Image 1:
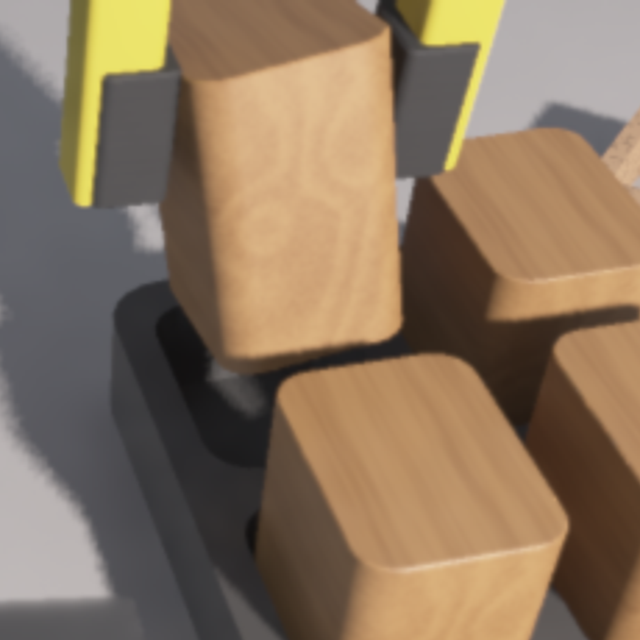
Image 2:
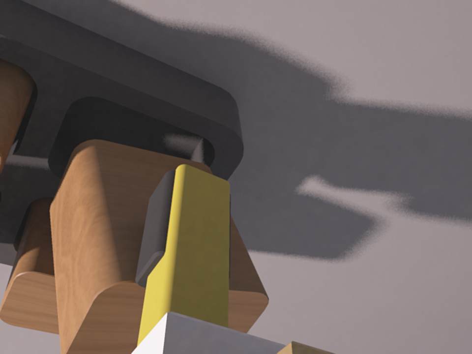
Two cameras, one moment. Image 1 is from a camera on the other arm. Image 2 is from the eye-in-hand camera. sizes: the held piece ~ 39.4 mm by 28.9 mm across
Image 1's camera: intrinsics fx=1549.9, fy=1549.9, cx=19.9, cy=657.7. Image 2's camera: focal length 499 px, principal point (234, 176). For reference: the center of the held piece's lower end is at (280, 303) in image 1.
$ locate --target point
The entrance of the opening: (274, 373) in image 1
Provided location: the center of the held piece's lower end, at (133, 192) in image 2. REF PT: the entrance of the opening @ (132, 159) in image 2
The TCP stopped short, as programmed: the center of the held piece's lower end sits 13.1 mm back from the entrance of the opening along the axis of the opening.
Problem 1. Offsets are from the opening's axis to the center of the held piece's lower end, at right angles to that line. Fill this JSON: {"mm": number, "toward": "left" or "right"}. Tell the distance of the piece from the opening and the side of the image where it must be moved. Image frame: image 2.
{"mm": 1.3, "toward": "left"}
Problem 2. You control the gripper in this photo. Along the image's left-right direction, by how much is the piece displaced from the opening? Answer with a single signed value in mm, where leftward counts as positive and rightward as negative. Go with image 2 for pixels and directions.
-1.3 mm
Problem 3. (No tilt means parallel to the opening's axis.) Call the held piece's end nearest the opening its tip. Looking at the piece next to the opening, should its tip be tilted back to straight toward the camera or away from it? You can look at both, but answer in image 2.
Its tip should be tilted back toward the camera.
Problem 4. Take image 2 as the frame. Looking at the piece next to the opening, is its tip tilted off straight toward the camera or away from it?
Its tip is tilted off away from the camera.
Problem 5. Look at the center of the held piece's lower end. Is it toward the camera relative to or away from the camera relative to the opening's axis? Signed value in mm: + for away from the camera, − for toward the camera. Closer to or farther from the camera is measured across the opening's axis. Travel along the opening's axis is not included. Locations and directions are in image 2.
0.5
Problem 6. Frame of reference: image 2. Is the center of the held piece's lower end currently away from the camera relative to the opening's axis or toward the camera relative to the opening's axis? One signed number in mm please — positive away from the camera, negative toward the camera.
0.5
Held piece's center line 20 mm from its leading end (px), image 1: (268, 185)
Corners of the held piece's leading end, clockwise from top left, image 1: (162, 276), (324, 232), (413, 332), (229, 383)
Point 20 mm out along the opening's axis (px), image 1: (287, 272)
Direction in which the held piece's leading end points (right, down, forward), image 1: [0.19, 0.76, 0.63]
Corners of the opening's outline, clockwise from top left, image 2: (76, 87), (224, 145), (176, 215), (41, 173)
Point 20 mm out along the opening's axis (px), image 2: (126, 209)
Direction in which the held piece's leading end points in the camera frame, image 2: [-0.32, -0.63, 0.71]
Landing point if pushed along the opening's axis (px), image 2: (136, 161)
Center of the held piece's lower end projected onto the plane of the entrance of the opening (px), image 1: (271, 367)
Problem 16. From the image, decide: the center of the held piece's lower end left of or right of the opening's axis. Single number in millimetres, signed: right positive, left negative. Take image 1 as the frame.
-0.5
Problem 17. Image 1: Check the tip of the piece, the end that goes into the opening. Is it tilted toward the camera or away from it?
Toward the camera
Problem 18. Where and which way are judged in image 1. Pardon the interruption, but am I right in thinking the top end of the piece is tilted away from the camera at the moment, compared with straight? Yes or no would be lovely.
Yes
